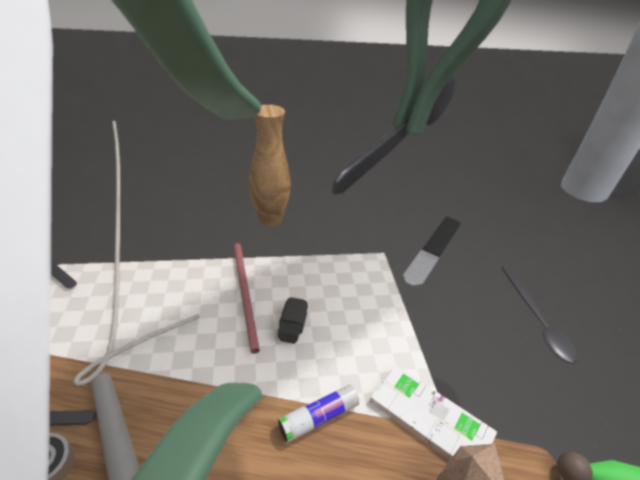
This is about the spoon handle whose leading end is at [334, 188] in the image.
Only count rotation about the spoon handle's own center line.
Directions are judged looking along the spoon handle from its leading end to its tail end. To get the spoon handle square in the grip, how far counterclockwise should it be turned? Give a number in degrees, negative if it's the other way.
0
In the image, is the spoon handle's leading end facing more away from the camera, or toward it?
Toward
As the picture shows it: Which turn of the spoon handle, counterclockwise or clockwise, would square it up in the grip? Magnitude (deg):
0 degrees
